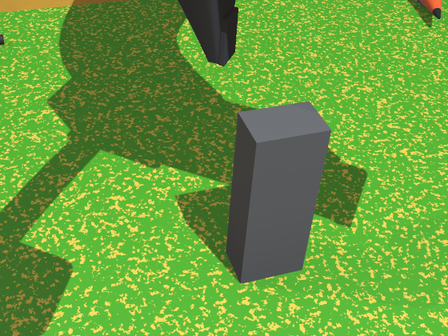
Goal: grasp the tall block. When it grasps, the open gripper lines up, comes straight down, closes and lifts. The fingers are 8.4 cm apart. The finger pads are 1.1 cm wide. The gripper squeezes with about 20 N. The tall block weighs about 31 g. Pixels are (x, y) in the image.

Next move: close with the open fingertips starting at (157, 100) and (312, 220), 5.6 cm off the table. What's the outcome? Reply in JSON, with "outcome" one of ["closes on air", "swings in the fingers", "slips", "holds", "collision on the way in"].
{"outcome": "slips"}
